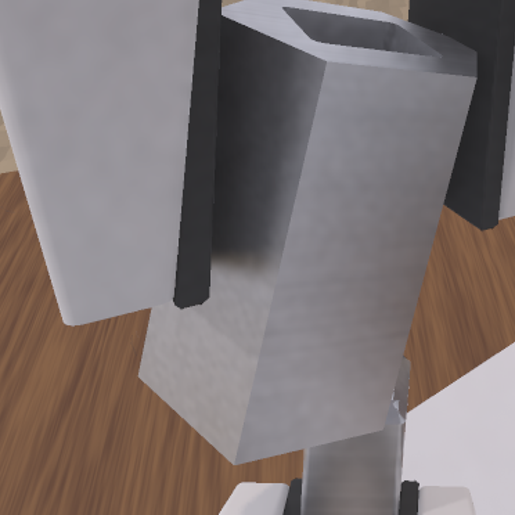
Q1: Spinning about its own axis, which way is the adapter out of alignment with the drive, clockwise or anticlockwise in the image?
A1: It's out anticlockwise.
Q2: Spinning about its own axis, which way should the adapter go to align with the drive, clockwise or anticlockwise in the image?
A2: It should go clockwise.
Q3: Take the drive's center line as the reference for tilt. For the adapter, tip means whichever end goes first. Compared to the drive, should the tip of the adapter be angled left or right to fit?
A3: Right.
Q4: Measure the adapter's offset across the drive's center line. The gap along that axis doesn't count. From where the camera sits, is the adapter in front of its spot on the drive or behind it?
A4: in front
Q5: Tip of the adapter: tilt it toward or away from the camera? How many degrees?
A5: Toward, 4°
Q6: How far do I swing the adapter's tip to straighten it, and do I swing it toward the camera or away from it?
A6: 4°, toward the camera
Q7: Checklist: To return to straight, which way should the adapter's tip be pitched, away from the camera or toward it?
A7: The tip should be pitched 4° toward the camera.
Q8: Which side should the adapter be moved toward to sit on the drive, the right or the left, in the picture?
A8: right
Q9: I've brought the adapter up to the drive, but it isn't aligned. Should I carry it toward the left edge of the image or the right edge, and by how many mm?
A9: The right edge, 7.1 mm
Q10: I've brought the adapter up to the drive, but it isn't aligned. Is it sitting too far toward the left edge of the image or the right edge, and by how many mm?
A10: The left edge, 7.1 mm
